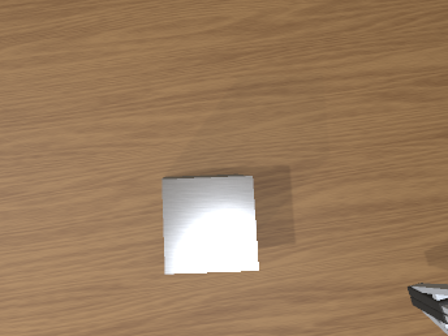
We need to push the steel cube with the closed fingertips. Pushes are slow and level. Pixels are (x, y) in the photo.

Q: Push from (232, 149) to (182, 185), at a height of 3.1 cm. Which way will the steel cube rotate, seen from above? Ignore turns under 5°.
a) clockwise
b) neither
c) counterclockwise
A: c
